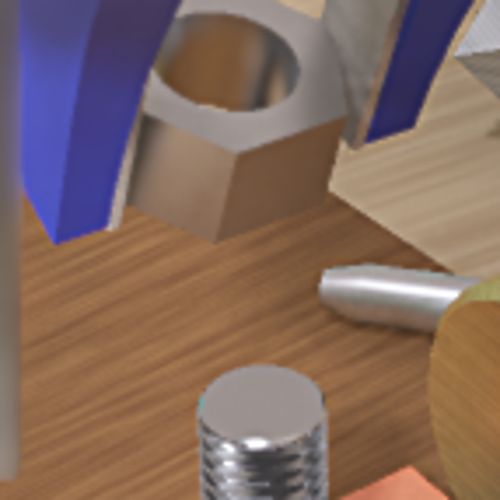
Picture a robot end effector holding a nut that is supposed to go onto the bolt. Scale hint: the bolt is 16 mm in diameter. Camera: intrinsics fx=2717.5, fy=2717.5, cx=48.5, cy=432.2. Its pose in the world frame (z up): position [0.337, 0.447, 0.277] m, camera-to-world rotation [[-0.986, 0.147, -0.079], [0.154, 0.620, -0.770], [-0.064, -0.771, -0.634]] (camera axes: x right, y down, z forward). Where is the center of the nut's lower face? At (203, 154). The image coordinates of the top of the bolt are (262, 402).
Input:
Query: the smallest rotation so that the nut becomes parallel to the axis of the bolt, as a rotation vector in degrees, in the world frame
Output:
[10, 10, 0]
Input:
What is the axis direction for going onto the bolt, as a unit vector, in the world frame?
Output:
[0.00, 0.00, -1.00]
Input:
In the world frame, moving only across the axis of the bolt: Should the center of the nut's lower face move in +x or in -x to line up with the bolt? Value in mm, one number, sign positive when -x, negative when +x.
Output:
6
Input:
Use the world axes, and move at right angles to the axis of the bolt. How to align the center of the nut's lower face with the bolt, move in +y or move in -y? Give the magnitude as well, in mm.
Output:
0 mm
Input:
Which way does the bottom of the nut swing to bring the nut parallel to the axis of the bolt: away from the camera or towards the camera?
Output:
Towards
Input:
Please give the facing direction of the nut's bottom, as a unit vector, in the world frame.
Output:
[0.16, -0.17, -0.97]
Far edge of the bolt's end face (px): (260, 365)
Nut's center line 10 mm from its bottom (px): (219, 86)
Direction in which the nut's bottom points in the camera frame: [-0.13, 0.67, 0.74]
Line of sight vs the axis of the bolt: 51.1°
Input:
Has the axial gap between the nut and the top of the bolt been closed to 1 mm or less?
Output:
No
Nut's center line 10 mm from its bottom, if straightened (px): (201, 77)
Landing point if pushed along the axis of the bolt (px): (212, 407)
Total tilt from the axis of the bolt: 13.8°
